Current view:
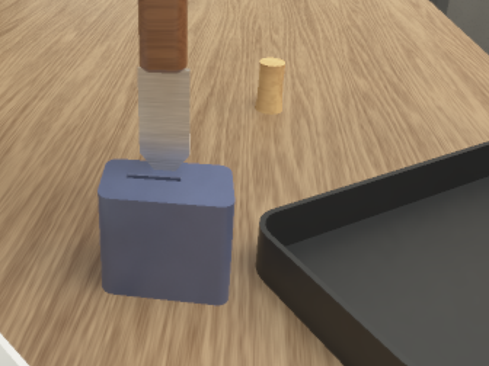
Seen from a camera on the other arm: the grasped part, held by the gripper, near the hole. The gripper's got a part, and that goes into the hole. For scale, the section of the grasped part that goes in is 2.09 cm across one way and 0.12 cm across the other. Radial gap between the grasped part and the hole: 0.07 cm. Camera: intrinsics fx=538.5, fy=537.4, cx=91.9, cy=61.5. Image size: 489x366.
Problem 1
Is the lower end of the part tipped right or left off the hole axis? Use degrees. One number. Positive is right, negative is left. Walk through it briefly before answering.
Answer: Lower end at x=164, y=170
50 mm back along its center line: x=163, y=59
If it were straight, that would be at x=165, y=60
The difference has a component of 1.8 px left
At about 2.55 px/mm, that's 1.8 / 2.55 = 0.7 mm
Its rear end leans asin(0.7 / 50) = 1° that way, so its lower end points right
Answer: 1
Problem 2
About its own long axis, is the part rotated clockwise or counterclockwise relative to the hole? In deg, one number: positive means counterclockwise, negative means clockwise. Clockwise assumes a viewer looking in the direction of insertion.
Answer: -3
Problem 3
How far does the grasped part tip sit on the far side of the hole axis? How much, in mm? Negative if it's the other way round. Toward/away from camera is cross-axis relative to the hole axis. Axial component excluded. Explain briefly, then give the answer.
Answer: Lower end at x=164, y=170, hole at x=153, y=177
Gap along the axis ≈ 0.2 mm
Pushed straight in, it lands at x=164, y=170
Its miss has a component of 7.2 px away from the camera
Scale that way ≈ 1.31 px/mm
Offset = 7.2 / 1.31 = 5.5 mm
Answer: 5.5
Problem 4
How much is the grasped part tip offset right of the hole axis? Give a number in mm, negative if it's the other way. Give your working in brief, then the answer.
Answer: Lower end at x=164, y=170, hole at x=153, y=177
Gap along the axis ≈ 0.2 mm
Pushed straight in, it lands at x=164, y=170
Its miss has a component of 10.9 px right
Scale that way ≈ 2.39 px/mm
Offset = 10.9 / 2.39 = 4.6 mm
Answer: 4.6
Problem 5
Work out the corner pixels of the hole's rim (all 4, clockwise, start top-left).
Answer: x=127, y=174, x=180, y=177, x=180, y=180, x=126, y=177
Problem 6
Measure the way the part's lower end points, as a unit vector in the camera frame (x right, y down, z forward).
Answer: [0.05, 0.95, 0.32]
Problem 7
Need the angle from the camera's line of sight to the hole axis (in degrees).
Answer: 57
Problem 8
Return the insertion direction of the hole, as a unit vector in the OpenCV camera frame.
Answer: [0.04, 0.93, 0.36]
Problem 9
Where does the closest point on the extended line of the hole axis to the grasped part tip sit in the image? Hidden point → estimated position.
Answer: x=153, y=176
